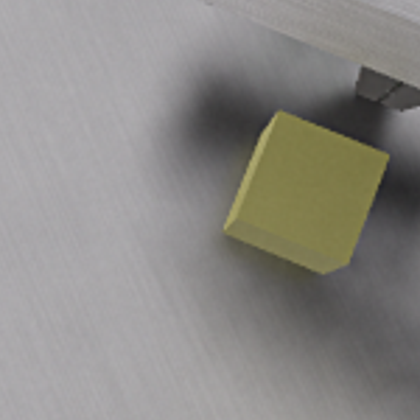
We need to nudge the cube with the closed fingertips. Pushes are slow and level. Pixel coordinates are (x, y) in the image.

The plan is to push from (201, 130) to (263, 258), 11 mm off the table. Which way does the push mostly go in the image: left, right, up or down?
down

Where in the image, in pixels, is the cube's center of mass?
(302, 195)

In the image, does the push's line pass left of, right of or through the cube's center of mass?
Left of it

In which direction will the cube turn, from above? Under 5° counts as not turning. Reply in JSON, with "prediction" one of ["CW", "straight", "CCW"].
{"prediction": "CCW"}
